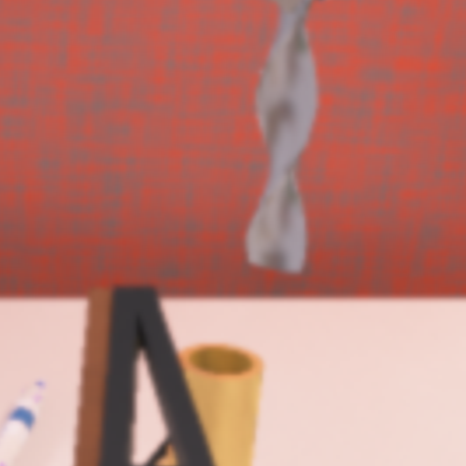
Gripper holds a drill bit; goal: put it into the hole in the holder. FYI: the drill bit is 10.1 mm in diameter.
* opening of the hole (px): (220,361)
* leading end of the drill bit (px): (274,264)
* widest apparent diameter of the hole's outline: 66 px
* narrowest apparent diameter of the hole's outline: 27 px
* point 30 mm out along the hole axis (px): (239,194)
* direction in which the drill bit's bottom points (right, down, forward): [-0.06, 0.93, 0.36]

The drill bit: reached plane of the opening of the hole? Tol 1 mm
no
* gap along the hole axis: 15 mm
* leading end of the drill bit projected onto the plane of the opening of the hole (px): (265,345)
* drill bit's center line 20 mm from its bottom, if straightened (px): (288,153)

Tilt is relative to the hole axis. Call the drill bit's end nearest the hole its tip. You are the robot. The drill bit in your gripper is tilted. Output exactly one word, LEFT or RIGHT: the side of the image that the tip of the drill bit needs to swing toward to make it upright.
LEFT

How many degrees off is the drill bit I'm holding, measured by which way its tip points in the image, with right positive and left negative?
3°

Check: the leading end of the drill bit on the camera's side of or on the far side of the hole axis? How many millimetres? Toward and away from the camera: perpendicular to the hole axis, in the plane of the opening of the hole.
9 mm to the far side

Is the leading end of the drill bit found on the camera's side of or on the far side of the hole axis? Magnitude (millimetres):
9 mm to the far side
